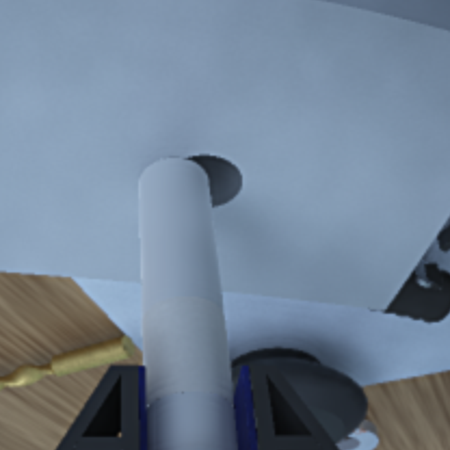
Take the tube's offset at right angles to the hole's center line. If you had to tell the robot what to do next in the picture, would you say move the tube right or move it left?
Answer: I'd say move it right.

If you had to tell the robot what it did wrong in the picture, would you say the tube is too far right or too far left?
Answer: I'd say it's too far left.

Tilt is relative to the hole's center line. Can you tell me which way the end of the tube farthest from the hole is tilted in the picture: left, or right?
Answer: Right

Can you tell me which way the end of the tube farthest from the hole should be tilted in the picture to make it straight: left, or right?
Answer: Left

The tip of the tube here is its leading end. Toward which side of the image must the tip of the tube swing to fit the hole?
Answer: Right

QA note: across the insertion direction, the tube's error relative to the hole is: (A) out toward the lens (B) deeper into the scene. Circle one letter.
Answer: A

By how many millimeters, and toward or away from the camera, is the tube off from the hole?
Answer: 1.1 mm toward the camera.

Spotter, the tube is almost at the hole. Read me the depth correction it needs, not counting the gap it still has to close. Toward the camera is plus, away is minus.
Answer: -1.1 mm

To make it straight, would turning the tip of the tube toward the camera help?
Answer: Yes

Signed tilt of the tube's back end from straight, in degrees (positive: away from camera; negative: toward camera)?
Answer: -5°

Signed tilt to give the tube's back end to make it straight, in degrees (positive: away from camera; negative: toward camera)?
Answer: +5°
